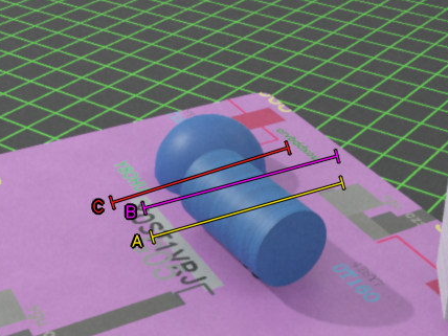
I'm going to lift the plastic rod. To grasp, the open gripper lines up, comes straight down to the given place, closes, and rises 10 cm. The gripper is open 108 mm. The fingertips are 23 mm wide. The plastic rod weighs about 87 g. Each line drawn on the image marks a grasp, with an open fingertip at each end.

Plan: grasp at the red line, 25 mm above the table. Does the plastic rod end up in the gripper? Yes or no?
Yes
